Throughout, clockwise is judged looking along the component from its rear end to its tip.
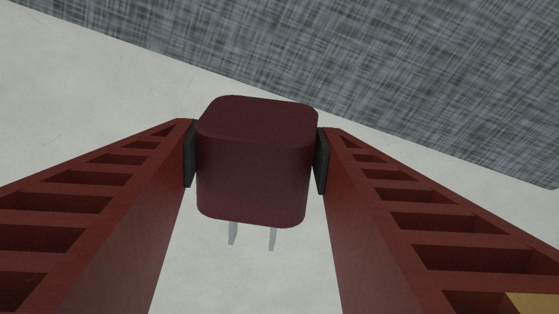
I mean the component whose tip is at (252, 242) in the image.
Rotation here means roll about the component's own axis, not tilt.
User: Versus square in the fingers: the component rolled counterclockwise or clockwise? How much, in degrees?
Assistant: Clockwise, 8°

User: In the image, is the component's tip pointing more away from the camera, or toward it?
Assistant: Away

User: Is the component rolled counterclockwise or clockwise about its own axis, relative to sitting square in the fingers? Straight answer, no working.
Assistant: Clockwise
